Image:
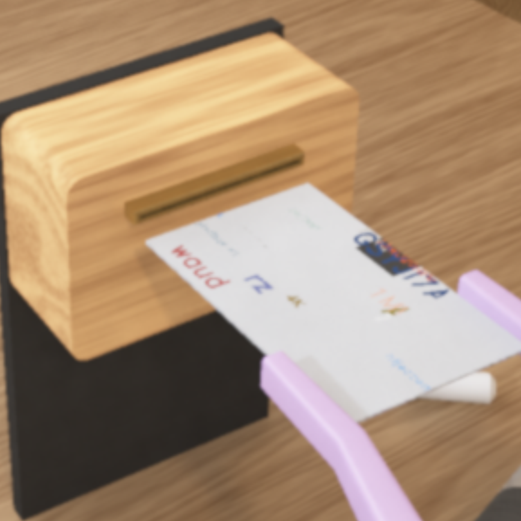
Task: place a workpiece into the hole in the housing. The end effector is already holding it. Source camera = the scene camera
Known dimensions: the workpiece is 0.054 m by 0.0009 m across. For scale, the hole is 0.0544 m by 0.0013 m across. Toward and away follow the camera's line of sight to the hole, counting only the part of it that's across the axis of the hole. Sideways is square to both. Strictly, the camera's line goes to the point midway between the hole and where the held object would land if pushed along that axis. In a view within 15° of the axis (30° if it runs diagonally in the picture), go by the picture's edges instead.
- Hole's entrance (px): (222, 188)
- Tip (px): (228, 212)
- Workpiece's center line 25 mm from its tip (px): (282, 256)
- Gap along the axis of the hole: 10.2 mm
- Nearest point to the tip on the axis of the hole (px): (242, 206)
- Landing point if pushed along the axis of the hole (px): (207, 193)
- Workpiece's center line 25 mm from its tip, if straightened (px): (282, 259)

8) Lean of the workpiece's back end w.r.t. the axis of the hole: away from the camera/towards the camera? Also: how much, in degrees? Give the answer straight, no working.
1° towards

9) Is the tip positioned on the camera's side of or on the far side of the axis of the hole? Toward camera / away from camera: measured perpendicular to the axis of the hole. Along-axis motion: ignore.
Camera's side

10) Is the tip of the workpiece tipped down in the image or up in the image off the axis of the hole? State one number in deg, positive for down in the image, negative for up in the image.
+1
